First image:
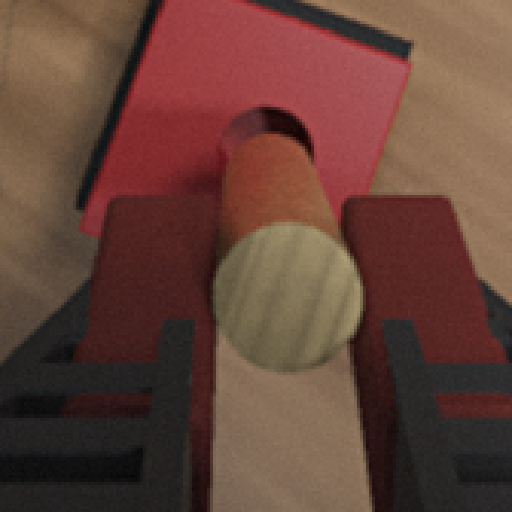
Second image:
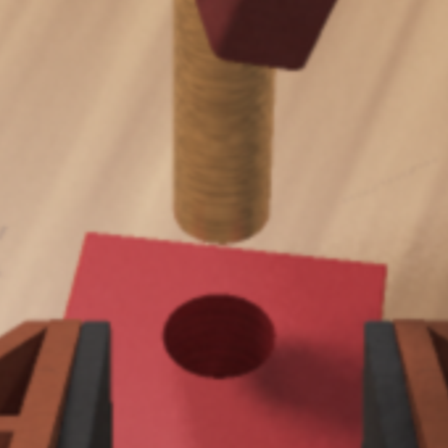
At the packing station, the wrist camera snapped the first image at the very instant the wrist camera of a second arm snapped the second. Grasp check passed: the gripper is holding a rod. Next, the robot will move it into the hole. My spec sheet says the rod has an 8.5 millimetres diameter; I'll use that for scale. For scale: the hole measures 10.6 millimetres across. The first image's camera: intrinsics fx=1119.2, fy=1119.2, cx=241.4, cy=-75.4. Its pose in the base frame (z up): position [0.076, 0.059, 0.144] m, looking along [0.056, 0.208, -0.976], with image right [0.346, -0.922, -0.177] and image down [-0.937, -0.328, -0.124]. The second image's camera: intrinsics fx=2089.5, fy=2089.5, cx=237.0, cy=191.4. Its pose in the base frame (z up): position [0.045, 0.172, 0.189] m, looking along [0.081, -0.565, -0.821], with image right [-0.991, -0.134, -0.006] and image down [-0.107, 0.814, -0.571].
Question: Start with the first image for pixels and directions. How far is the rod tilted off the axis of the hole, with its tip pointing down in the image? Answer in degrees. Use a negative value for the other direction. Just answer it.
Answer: 0

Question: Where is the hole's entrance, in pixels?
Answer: (266, 154)

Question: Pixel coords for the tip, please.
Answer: (269, 179)

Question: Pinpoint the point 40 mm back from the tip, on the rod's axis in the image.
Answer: (287, 294)

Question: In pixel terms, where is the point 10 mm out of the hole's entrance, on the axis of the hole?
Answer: (268, 168)

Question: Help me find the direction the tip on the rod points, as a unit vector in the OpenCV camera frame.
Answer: [0.00, 0.06, 1.00]

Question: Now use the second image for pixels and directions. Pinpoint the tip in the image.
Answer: (221, 209)

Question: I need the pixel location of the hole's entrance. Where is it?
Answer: (219, 335)

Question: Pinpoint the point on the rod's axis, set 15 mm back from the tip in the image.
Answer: (224, 80)

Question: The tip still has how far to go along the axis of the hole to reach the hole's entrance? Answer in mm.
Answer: 16 mm

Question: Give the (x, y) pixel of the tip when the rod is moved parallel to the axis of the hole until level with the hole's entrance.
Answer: (219, 335)

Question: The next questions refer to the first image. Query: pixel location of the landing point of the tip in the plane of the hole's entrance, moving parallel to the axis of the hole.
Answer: (266, 154)

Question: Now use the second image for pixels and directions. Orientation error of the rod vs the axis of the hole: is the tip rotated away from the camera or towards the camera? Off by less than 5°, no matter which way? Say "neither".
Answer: neither
